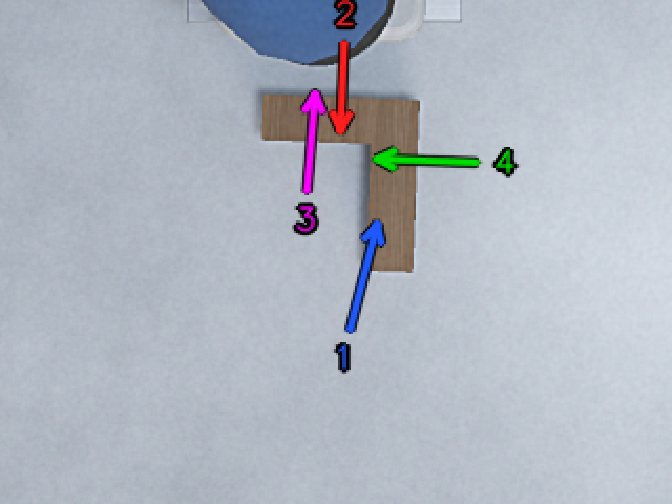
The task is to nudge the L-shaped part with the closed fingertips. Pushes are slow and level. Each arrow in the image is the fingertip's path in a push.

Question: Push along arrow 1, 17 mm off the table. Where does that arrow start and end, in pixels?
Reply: From (350, 329) to (377, 224)

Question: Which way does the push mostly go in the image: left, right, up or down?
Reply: up

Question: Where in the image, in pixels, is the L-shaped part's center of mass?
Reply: (364, 158)

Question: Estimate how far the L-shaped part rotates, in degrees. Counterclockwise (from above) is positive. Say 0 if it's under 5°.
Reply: 10
